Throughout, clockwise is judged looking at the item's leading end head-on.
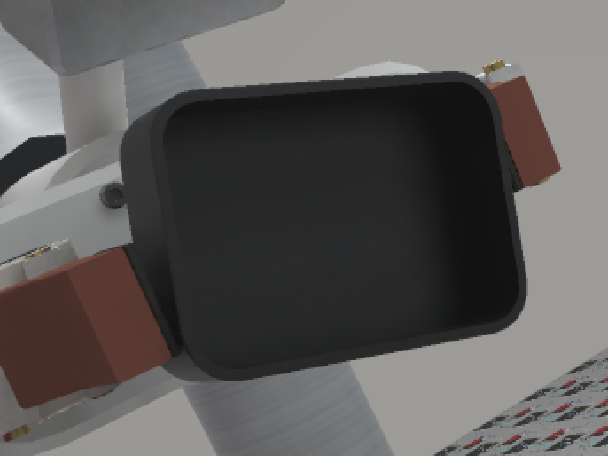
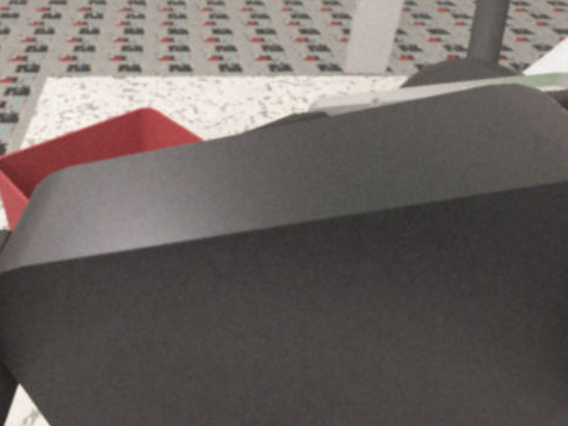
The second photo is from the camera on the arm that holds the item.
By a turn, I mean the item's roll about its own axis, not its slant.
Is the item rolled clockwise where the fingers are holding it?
yes
